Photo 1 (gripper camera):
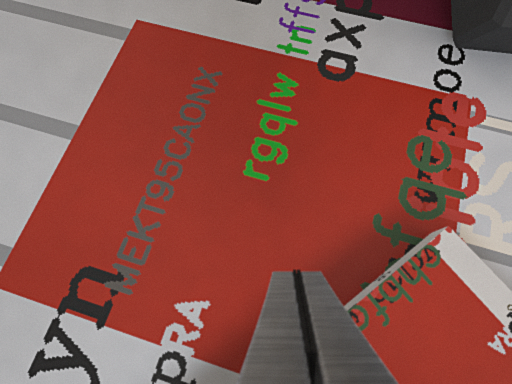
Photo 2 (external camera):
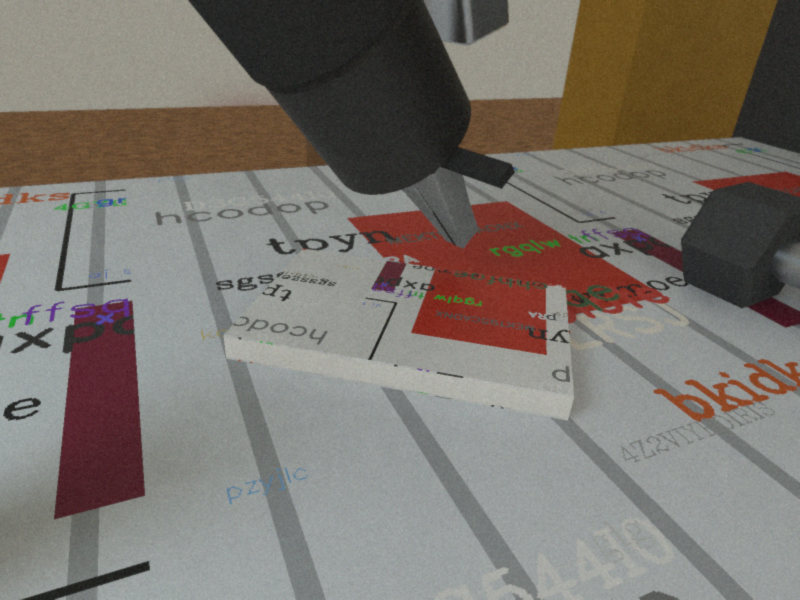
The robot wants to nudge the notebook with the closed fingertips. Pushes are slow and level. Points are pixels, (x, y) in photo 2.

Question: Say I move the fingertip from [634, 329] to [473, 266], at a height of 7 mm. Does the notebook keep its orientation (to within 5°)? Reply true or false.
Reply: false
